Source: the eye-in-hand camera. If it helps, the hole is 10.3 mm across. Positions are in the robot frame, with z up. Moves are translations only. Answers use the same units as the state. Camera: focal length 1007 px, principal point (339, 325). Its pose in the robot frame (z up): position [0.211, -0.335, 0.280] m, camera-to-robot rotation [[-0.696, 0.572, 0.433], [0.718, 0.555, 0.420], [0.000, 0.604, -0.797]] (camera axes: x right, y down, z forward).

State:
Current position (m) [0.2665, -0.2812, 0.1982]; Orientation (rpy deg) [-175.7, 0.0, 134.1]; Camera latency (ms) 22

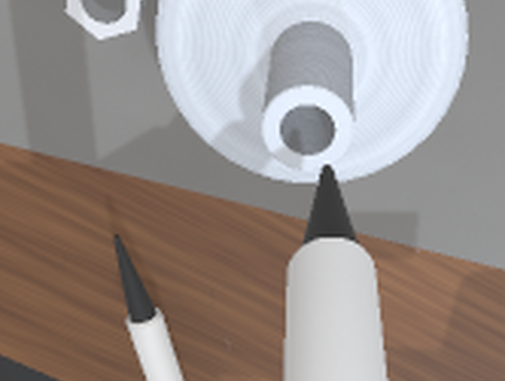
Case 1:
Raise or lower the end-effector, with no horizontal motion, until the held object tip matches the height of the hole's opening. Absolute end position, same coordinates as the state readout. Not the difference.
[0.2665, -0.2812, 0.1743]

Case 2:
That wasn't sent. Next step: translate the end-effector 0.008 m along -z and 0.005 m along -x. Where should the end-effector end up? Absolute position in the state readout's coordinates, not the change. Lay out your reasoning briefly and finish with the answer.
Now at [0.2665, -0.2812, 0.1982]
Move by [-0.0050, 0.0000, -0.0080]
x: 0.2665 - 0.0050 = 0.2615
y: -0.2812 + 0.0000 = -0.2812
z: 0.1982 - 0.0080 = 0.1902
Answer: [0.2615, -0.2812, 0.1902]
